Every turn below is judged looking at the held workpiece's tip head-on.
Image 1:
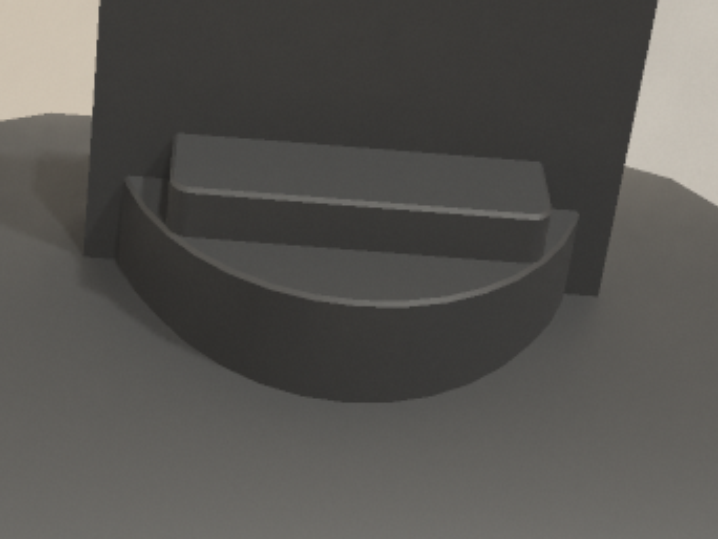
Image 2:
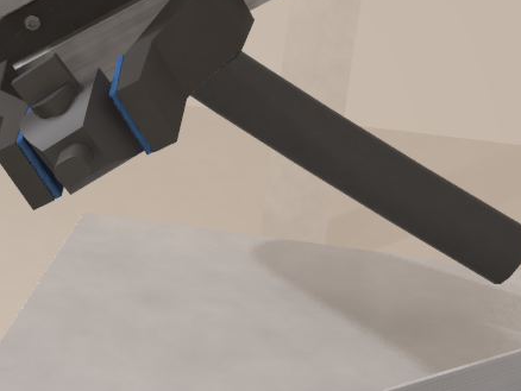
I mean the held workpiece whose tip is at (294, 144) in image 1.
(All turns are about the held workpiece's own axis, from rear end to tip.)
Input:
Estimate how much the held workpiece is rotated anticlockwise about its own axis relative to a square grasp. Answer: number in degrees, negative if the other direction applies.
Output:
5
